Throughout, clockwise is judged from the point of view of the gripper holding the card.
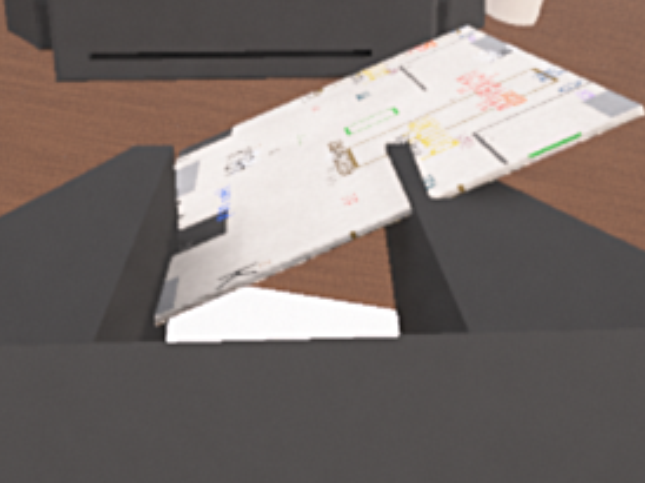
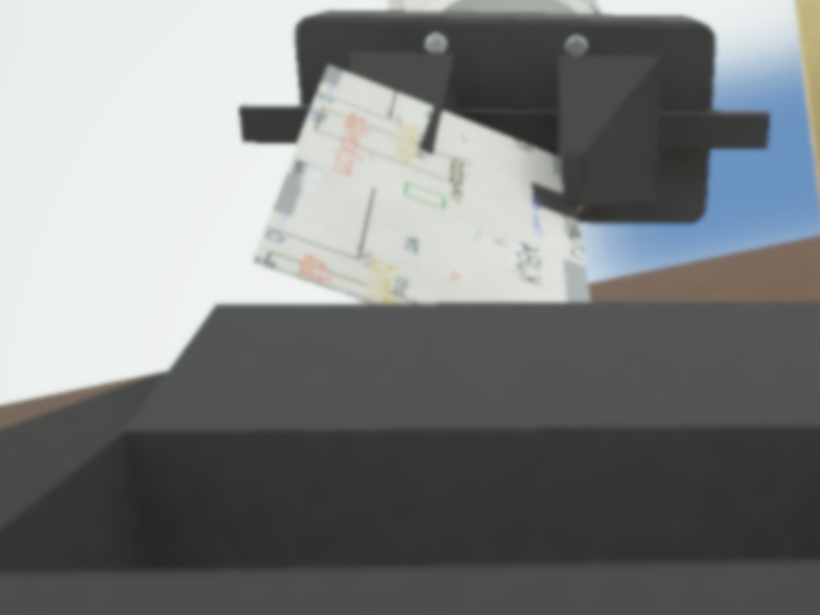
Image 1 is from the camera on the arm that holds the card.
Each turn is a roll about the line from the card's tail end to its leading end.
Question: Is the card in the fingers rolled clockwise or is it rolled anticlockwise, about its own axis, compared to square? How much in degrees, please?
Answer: 23° anticlockwise
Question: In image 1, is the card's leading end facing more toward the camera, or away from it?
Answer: Away
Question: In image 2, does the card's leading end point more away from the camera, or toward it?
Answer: Toward
